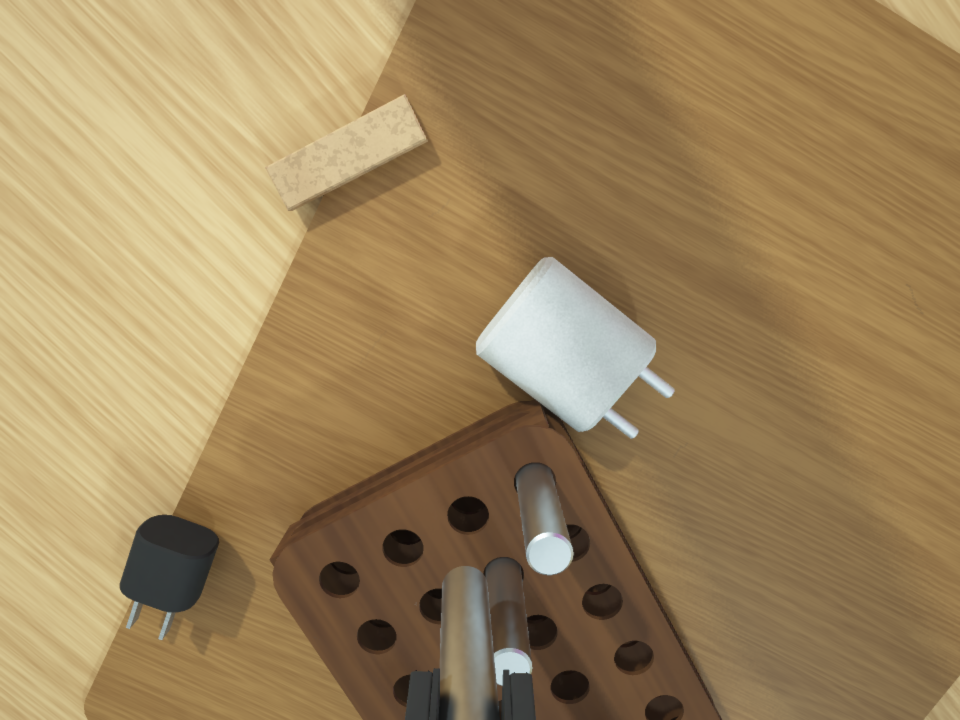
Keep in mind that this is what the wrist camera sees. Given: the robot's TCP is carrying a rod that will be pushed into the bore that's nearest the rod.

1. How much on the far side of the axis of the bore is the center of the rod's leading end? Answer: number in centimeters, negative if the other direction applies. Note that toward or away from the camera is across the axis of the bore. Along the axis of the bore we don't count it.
0.0
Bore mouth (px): [468, 515]
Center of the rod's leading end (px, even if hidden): [464, 585]
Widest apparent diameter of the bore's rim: 42 px
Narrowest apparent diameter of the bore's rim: 38 px
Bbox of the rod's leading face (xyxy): [445, 567, 484, 603]
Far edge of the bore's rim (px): [467, 534]
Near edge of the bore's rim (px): [468, 496]
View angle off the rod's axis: 31 degrees
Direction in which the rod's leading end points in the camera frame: [-0.03, -0.20, 0.98]
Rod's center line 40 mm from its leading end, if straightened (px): [460, 692]
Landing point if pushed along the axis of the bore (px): [467, 515]
